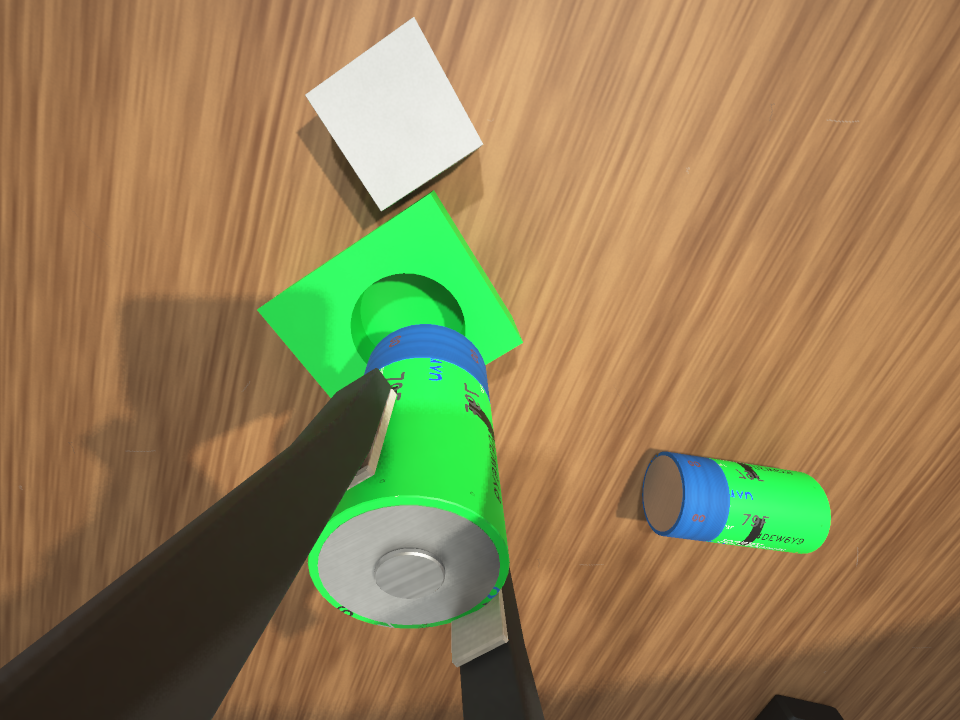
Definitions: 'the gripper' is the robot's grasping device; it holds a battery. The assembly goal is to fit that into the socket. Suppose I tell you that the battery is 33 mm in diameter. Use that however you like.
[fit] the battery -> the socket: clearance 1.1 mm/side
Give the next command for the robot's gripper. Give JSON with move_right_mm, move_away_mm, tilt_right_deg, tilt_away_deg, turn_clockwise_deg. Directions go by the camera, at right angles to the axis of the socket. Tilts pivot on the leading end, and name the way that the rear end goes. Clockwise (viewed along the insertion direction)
{"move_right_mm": -7.8, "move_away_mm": -5.9, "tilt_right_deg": -1, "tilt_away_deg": -8, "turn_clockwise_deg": 0}

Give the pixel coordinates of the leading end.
(427, 377)

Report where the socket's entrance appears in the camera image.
(408, 330)

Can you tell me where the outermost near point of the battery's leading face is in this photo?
(438, 324)

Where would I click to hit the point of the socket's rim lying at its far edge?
(399, 381)

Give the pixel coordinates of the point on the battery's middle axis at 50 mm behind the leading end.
(414, 518)

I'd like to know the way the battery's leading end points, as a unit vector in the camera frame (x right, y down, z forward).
[-0.05, -0.49, 0.87]

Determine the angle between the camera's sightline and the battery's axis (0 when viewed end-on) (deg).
32°

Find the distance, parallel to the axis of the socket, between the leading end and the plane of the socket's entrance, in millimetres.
19.9 mm

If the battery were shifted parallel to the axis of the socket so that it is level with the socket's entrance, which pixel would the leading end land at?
(430, 352)
